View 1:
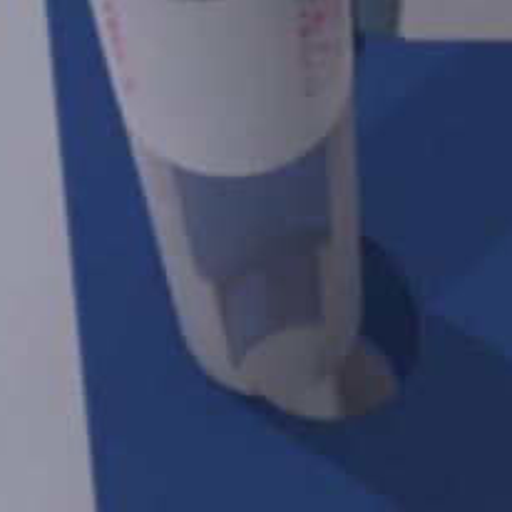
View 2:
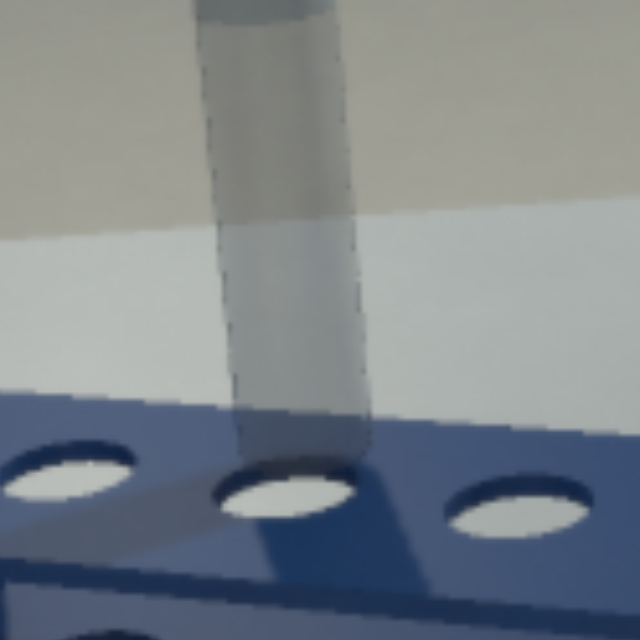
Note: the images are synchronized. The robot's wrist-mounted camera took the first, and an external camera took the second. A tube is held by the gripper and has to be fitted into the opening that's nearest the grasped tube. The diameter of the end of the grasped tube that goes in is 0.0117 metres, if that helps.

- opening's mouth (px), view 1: (324, 320)
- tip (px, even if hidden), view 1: (270, 310)
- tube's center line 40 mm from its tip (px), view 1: (230, 54)
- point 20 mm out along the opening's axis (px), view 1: (338, 211)
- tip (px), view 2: (306, 454)
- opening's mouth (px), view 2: (285, 486)
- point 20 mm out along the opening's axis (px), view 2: (256, 269)
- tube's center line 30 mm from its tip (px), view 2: (275, 115)
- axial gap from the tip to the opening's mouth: 2 mm
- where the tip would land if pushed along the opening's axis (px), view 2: (308, 471)
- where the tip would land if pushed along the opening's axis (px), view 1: (270, 317)
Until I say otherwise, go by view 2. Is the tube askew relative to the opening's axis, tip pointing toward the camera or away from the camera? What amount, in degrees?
toward, 3 deg
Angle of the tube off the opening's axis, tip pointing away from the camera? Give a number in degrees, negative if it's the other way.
-3
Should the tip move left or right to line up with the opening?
left
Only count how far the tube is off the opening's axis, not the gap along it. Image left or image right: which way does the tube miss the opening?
Image right
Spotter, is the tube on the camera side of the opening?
No
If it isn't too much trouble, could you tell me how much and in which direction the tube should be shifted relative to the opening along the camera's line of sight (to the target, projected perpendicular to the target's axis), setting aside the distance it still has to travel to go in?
3 mm toward the camera
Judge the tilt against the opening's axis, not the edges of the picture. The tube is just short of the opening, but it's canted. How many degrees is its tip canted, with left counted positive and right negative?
+2°
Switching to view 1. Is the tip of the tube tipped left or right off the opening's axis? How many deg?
right, 4 deg
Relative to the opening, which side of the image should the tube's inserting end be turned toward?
Left
